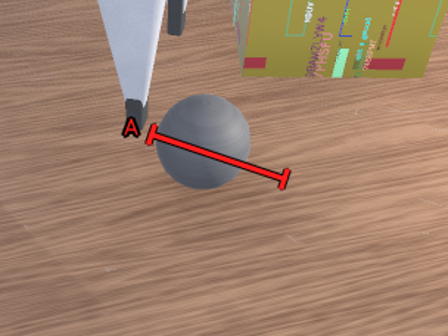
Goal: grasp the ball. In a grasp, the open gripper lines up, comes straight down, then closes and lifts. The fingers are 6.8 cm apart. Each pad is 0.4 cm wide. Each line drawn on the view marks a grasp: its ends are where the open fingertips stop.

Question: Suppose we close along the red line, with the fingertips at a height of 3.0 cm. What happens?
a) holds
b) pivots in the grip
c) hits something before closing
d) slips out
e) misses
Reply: d
